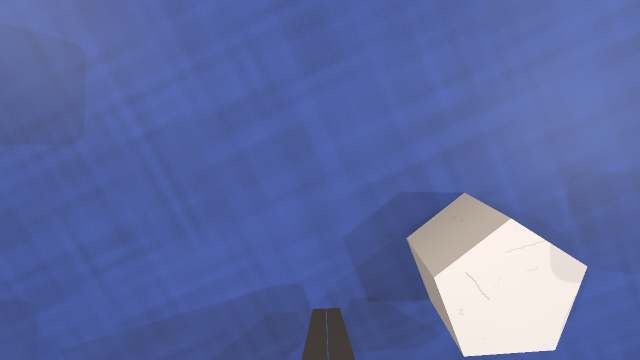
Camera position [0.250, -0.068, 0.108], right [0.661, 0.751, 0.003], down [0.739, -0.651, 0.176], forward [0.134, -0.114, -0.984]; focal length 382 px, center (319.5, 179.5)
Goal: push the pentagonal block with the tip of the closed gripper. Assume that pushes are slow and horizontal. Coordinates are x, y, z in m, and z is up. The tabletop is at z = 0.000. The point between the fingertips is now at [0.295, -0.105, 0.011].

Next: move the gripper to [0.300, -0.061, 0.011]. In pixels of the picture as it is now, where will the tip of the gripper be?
[463, 238]

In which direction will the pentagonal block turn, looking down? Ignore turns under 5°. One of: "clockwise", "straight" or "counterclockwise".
clockwise
